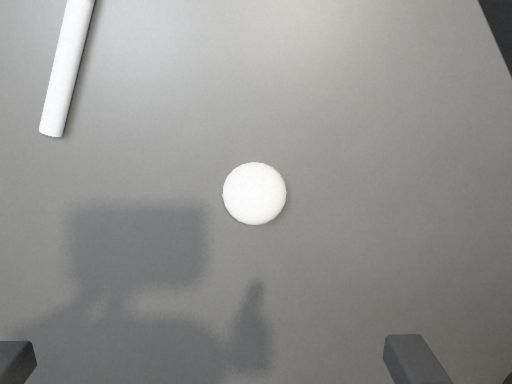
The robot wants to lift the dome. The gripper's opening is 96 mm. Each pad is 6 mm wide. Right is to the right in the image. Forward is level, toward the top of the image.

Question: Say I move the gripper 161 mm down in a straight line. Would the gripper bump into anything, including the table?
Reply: No
